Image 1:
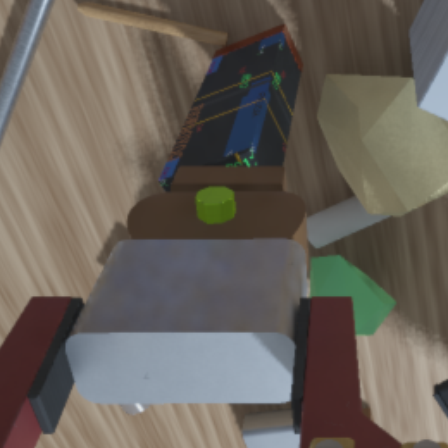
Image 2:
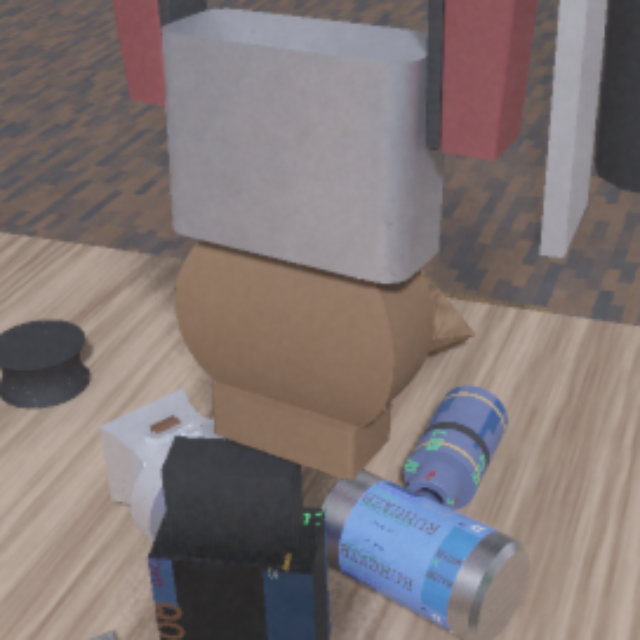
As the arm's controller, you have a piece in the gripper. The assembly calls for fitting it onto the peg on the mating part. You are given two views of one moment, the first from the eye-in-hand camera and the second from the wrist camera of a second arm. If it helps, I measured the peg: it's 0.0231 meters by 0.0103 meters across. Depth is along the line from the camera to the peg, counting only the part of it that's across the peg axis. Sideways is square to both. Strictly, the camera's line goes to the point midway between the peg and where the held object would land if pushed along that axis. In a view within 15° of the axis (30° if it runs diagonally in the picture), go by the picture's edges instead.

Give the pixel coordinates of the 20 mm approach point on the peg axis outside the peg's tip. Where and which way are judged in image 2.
(222, 362)

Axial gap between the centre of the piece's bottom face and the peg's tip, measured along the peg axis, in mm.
0.8 mm

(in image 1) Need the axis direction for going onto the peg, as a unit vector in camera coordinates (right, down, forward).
[0.01, -0.62, 0.78]

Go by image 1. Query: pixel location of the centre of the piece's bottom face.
(234, 192)

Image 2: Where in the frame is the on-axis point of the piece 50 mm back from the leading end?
(302, 173)

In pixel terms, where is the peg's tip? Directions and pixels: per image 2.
(230, 457)

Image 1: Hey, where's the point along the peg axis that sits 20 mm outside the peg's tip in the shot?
(194, 264)

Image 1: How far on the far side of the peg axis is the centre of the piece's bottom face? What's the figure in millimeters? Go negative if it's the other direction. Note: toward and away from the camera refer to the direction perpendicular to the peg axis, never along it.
-12.4

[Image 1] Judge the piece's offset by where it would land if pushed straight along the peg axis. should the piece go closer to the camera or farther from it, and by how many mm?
farther from the camera, 12.4 mm

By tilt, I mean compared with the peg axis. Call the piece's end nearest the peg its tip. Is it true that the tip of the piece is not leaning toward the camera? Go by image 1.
Yes

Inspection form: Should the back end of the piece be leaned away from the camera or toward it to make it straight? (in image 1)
The back end should be leaned 3° away from the camera.

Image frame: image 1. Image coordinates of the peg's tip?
(207, 221)

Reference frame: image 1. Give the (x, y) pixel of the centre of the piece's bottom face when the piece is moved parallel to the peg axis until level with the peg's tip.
(234, 190)

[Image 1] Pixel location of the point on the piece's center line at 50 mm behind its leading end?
(203, 301)

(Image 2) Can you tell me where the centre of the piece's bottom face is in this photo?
(301, 436)

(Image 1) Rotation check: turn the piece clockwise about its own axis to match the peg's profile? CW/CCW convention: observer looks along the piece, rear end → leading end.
no

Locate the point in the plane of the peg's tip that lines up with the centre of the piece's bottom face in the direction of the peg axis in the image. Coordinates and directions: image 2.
(301, 440)

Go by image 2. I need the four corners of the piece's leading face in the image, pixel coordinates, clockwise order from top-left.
(211, 434), (257, 395), (391, 438), (351, 483)

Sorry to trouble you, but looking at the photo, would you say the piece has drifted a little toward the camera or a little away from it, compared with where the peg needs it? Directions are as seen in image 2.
away

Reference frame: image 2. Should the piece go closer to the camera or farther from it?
Closer

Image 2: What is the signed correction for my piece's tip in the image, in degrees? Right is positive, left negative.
3°

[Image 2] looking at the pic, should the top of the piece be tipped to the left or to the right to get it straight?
left
